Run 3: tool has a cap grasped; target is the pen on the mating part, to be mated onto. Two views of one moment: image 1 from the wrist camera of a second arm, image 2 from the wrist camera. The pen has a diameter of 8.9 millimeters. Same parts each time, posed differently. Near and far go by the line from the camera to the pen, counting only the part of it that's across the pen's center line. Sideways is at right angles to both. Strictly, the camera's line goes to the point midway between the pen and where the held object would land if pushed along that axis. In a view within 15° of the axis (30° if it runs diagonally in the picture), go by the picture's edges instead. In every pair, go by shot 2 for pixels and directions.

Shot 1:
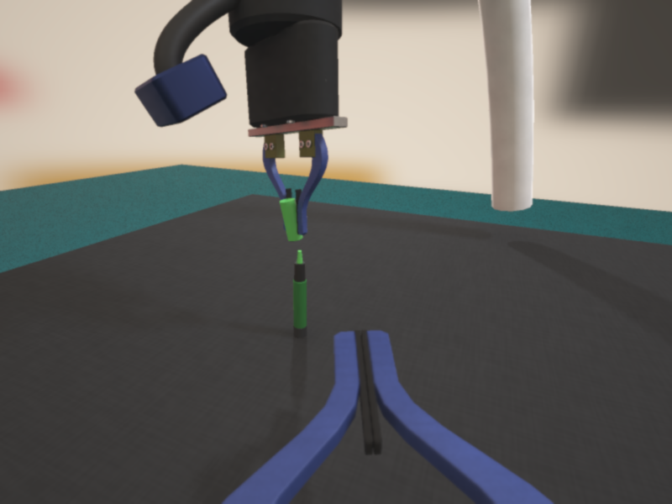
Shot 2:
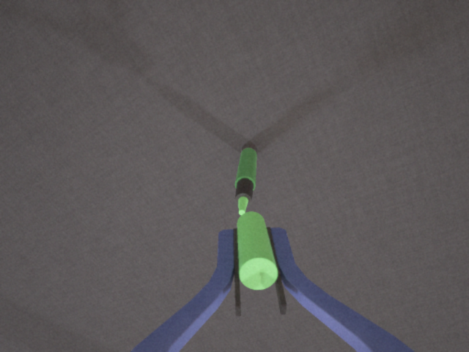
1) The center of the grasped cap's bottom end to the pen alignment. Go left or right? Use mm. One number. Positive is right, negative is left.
-4.2
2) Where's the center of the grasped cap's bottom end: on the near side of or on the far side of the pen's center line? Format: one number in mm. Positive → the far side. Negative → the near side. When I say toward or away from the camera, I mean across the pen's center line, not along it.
-1.1
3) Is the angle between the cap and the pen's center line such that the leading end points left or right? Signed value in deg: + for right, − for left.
-6
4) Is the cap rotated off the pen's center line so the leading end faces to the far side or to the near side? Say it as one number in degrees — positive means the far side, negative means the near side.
9
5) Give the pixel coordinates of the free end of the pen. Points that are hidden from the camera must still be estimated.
(241, 212)
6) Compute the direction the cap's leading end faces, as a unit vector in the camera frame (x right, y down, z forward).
[-0.01, -0.31, 0.95]

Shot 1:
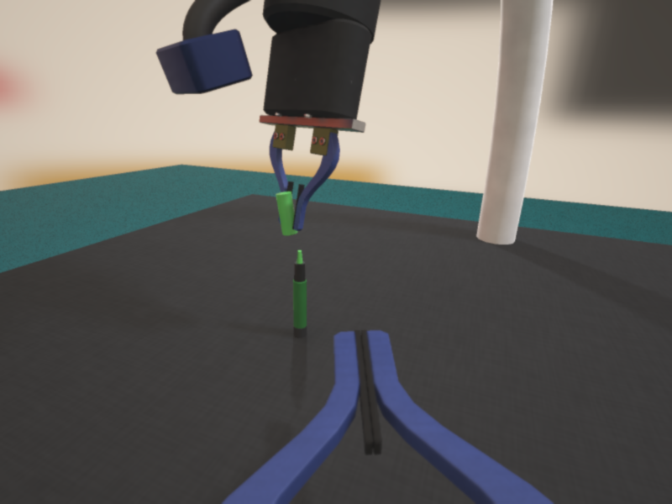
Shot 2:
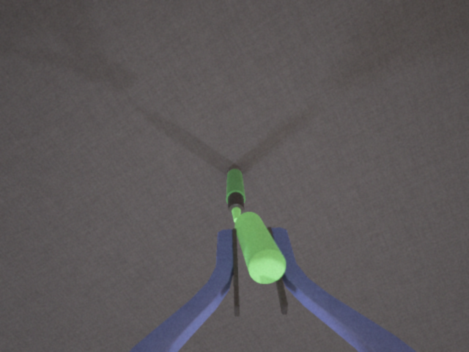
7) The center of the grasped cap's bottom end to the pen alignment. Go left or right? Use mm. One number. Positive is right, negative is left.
-4.8
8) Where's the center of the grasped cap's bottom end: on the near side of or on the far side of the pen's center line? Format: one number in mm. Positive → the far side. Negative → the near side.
-5.0
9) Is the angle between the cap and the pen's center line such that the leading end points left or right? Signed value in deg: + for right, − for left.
-7
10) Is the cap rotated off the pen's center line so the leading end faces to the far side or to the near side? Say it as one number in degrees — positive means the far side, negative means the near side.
5
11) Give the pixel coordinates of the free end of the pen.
(236, 220)
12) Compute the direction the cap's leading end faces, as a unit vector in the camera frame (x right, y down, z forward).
[-0.14, -0.22, 0.97]

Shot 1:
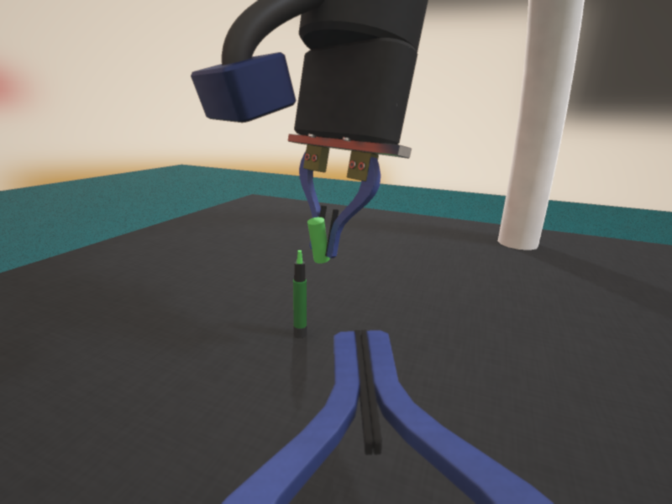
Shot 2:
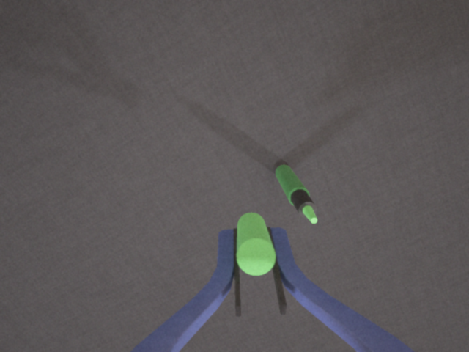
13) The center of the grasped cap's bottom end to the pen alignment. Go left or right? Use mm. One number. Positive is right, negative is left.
24.6
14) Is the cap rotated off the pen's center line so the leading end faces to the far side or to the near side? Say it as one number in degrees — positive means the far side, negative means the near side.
12
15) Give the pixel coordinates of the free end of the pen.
(314, 220)
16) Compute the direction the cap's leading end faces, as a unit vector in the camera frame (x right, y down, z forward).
[0.02, -0.10, 1.00]
